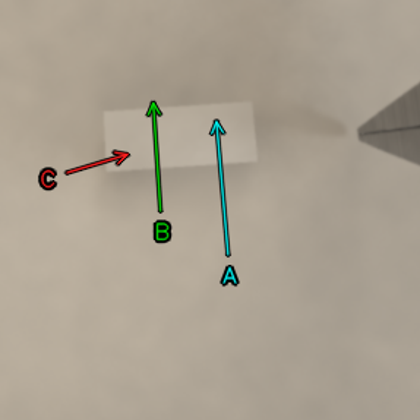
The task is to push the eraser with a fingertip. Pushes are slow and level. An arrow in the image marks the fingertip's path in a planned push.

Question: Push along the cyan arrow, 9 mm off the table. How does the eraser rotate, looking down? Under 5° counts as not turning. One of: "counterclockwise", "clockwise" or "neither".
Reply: counterclockwise
